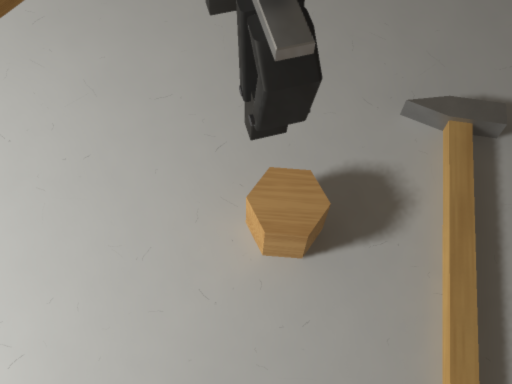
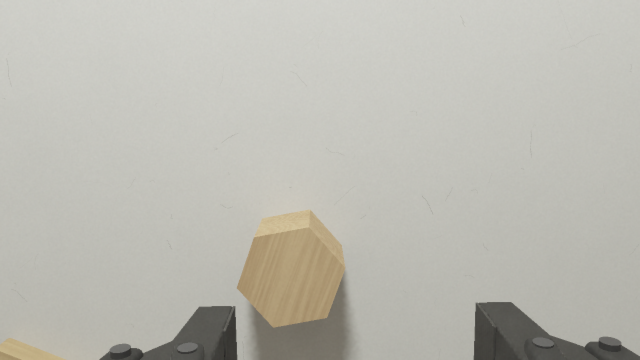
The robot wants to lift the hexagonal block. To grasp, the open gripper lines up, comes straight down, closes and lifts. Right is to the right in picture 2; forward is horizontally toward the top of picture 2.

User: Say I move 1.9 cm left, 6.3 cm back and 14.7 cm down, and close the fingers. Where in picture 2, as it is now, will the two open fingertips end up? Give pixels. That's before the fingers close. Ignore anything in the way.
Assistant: (243, 324) and (361, 322)

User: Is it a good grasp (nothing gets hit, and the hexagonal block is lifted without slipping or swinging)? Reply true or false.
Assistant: false

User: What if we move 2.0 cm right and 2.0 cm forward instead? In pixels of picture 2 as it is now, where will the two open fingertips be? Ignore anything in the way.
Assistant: (305, 266) and (548, 262)

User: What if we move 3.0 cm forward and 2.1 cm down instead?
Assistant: (244, 216) and (459, 213)
